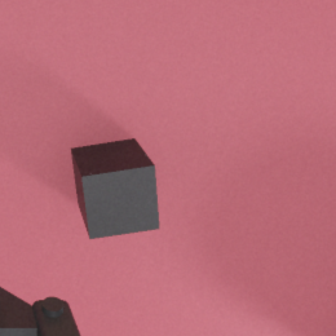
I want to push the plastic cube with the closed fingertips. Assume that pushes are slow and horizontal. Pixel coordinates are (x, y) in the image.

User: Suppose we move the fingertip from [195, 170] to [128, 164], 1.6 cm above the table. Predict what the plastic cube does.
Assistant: It slides, and turns counterclockwise by about 20° (seen from above).
